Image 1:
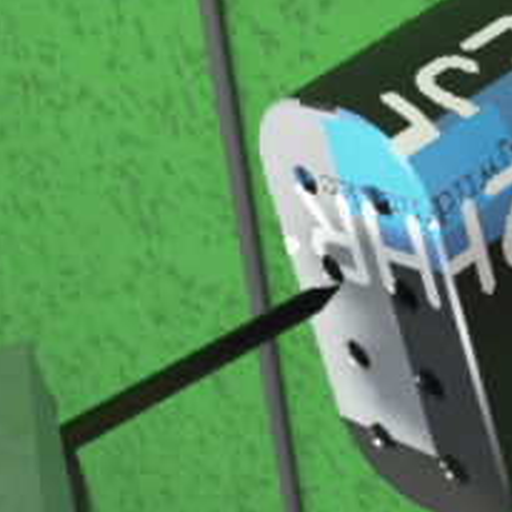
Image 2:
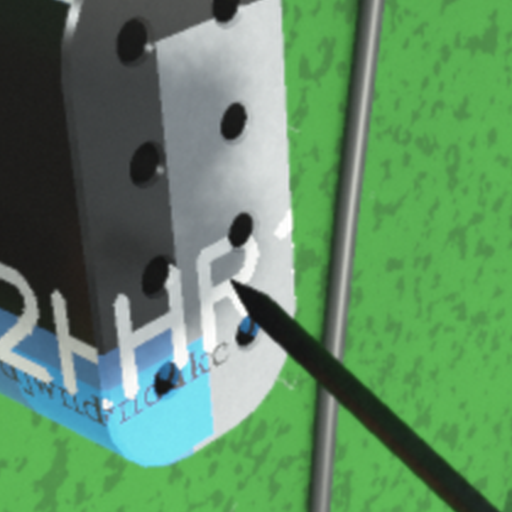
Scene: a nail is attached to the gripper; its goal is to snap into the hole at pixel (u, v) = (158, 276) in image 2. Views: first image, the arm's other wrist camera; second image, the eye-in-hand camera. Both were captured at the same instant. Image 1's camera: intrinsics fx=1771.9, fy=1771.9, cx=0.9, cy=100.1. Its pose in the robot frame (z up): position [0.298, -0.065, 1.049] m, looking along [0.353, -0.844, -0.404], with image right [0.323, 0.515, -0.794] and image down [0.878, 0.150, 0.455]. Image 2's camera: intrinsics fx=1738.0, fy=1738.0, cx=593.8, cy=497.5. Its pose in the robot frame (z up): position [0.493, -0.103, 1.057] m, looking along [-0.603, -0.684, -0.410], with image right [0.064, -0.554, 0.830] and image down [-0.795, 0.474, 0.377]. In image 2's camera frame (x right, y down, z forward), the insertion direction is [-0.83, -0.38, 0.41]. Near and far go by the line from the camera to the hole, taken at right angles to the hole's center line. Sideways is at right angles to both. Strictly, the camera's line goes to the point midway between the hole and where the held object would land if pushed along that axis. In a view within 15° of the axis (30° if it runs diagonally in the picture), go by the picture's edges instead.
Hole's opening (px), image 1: (403, 295)
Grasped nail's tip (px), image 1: (338, 286)
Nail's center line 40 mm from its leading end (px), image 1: (93, 423)
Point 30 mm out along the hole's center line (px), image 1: (205, 436)
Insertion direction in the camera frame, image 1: [0.79, -0.45, 0.40]
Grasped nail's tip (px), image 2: (231, 280)
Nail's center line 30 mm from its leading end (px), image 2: (421, 459)
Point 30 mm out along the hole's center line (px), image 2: (394, 382)
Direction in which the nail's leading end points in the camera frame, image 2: [-0.68, -0.62, 0.39]
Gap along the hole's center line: 3.8 mm
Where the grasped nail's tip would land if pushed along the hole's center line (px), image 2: (203, 268)
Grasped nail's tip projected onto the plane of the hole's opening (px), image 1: (362, 270)
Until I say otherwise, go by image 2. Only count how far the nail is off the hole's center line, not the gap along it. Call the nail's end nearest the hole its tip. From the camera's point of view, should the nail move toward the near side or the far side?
Toward the near side.
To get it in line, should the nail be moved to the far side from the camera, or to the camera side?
To the camera side, 5.8 mm.
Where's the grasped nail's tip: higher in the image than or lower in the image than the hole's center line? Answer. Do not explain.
Higher
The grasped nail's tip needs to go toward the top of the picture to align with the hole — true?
No
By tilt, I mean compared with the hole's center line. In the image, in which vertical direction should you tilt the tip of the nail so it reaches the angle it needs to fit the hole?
Down
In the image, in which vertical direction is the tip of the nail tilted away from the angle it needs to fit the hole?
Up
